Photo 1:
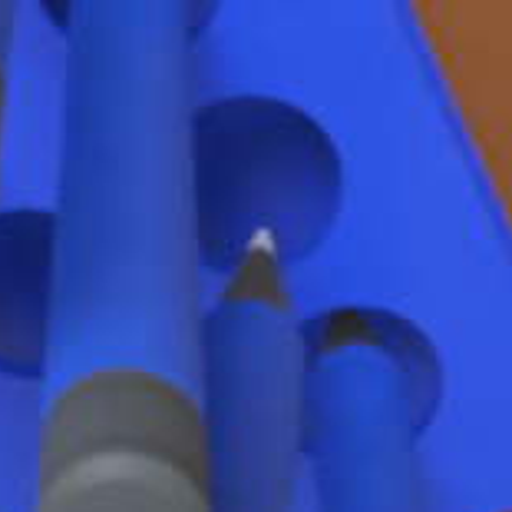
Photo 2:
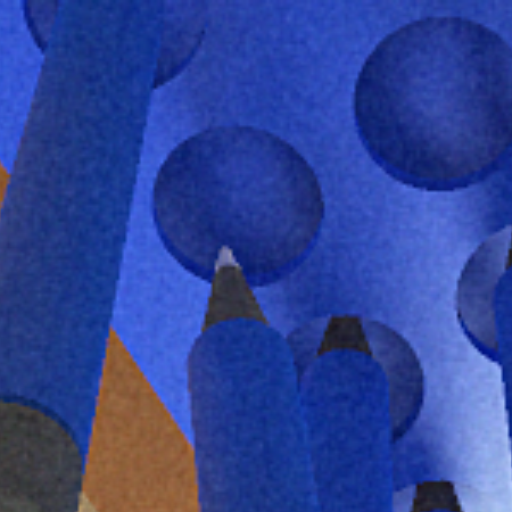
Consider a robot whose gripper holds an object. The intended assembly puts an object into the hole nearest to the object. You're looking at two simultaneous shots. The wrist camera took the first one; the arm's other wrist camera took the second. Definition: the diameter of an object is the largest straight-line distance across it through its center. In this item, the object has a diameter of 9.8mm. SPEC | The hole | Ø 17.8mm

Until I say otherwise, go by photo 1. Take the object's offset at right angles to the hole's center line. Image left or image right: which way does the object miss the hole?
Image right

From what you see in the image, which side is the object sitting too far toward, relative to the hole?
The right

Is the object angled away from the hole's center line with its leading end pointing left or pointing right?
right

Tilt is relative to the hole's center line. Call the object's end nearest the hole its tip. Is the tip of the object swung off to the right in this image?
Yes.

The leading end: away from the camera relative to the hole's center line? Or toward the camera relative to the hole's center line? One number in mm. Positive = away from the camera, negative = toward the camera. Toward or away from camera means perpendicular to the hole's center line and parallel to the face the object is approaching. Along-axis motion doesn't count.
0.2
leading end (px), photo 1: (263, 233)
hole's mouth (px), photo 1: (249, 188)
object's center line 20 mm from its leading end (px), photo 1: (248, 338)
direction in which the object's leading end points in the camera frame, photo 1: [0.07, -0.63, 0.78]
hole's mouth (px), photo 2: (237, 209)
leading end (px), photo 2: (225, 251)
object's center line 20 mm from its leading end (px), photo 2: (238, 351)
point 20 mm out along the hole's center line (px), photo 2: (230, 302)
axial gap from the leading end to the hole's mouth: 9.6 mm
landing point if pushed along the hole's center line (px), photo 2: (229, 208)
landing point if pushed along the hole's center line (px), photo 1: (258, 188)
